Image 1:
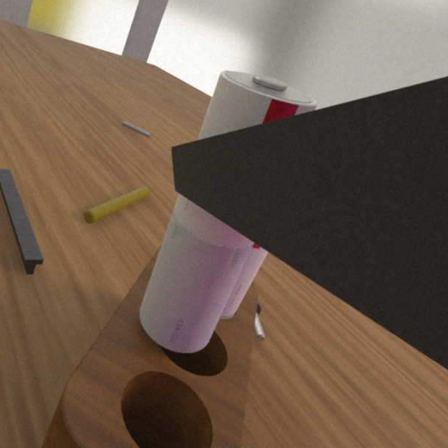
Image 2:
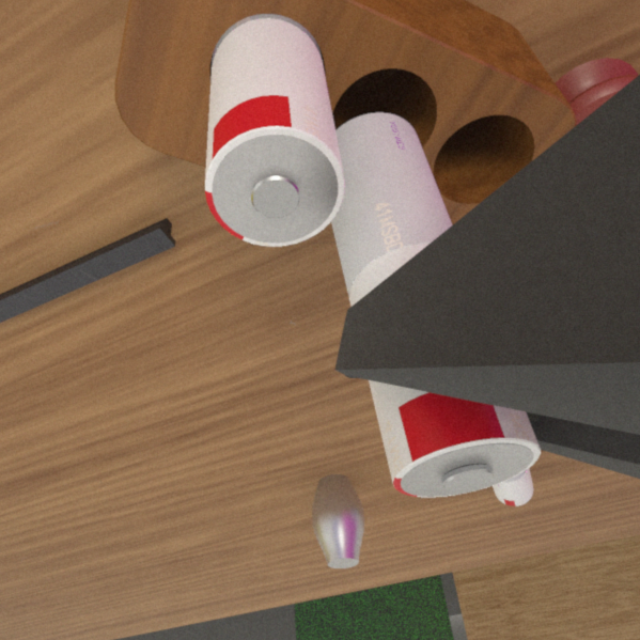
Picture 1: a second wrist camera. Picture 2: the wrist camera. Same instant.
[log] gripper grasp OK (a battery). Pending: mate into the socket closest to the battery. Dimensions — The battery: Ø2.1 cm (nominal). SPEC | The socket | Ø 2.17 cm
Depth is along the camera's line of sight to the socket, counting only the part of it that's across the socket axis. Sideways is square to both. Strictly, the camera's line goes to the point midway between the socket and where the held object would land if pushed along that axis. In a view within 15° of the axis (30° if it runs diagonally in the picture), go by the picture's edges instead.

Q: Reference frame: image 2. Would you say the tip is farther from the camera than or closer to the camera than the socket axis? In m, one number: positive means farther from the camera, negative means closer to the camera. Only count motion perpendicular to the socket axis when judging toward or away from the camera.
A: +0.004
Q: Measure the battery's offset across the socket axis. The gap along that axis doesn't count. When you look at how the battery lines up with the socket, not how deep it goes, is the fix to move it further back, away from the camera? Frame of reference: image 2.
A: No
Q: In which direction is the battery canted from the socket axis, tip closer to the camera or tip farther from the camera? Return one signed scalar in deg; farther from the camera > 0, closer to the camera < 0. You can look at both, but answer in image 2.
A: -6.3
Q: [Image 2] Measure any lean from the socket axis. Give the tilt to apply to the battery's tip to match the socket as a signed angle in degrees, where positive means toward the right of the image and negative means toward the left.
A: +2.1°
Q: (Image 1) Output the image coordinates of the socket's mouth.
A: (191, 341)
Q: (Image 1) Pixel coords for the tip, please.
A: (175, 321)
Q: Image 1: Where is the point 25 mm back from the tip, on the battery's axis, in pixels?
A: (202, 252)
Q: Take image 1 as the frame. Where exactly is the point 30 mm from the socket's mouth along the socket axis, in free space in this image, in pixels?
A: (235, 256)
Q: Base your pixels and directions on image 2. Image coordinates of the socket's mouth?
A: (383, 123)
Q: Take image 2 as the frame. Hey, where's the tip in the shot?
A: (368, 157)
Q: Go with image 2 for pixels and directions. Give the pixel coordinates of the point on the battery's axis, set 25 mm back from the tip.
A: (395, 244)
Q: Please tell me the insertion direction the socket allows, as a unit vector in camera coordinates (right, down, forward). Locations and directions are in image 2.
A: [-0.06, -0.80, 0.60]
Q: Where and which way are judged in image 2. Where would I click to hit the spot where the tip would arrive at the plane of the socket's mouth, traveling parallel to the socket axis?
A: (366, 149)
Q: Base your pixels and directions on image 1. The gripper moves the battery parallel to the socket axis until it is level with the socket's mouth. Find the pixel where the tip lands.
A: (171, 329)
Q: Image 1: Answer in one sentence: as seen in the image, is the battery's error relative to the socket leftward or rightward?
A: Its error is leftward.
